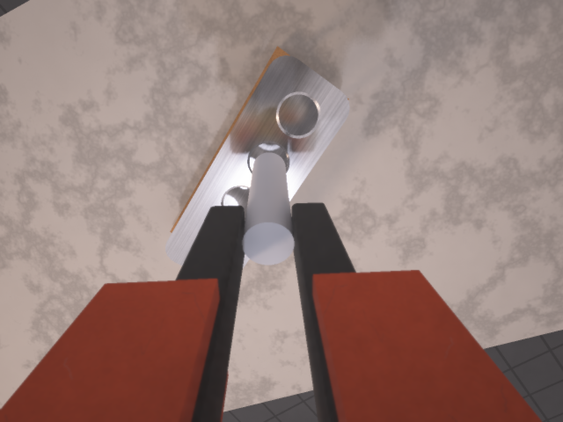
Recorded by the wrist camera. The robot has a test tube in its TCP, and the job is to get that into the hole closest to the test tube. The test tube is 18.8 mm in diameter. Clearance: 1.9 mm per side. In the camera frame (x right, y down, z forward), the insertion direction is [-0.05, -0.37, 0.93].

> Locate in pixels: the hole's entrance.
[268, 162]
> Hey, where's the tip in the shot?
[269, 167]
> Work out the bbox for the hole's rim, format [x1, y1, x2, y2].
[249, 143, 287, 180]
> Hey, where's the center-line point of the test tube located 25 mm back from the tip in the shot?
[269, 185]
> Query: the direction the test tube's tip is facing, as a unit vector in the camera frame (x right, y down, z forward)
[-0.05, -0.48, 0.87]
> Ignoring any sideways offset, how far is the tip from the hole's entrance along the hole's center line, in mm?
Hard to tell from nearly end-on: roughly 3 to 22 mm. A side view would settle it.
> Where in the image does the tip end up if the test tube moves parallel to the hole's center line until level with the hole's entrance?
[269, 164]
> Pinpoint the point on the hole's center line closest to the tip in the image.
[268, 165]
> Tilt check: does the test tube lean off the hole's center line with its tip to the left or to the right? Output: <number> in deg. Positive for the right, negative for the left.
0
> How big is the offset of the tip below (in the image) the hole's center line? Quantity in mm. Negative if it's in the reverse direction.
1.5
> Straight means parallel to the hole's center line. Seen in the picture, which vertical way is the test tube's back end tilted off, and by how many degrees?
Down, 7°
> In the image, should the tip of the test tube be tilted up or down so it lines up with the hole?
down
